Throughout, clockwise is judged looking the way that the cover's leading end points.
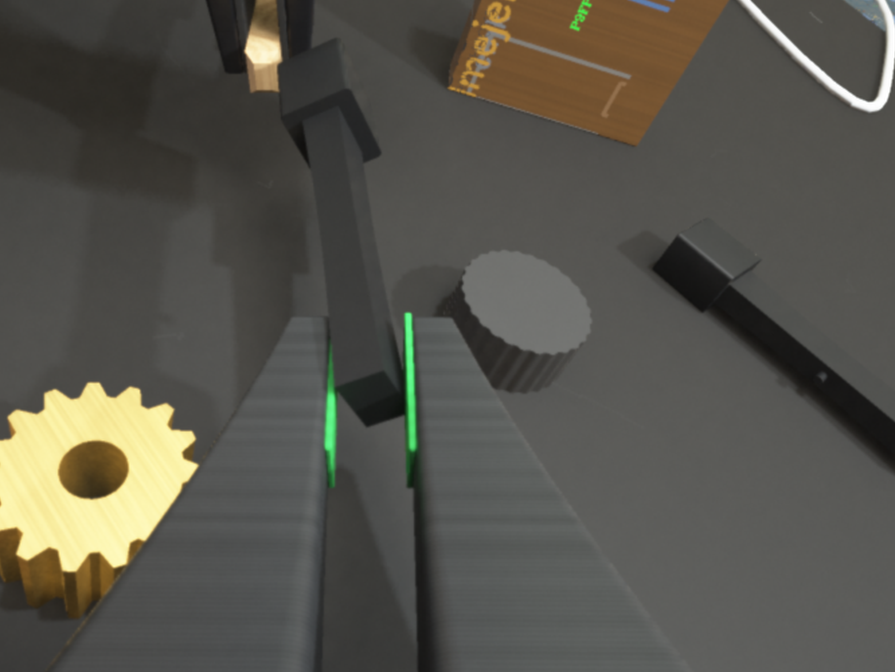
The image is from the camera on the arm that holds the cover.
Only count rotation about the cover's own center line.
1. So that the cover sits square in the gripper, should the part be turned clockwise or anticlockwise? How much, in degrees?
Clockwise, 21.9°
